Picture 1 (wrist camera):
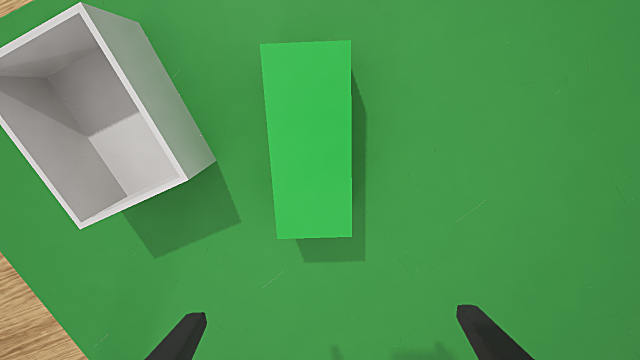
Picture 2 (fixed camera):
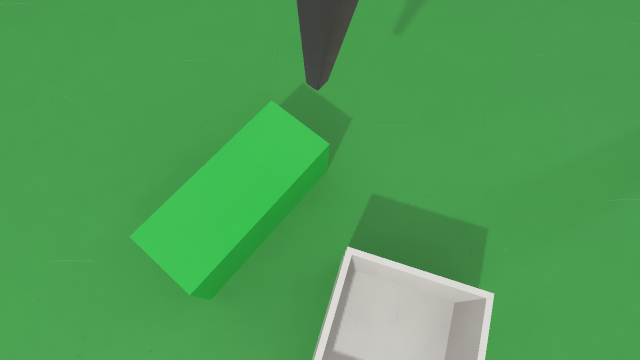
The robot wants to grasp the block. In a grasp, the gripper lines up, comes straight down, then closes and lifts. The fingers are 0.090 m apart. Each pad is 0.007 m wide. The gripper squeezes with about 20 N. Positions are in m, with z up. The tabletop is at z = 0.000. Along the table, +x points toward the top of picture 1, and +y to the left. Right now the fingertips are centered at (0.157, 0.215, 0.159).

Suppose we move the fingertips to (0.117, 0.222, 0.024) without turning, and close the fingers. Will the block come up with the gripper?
No.

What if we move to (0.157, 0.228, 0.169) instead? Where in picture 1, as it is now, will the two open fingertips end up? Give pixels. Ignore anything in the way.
(152, 341) and (427, 334)

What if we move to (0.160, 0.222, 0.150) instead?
(194, 292) and (427, 285)
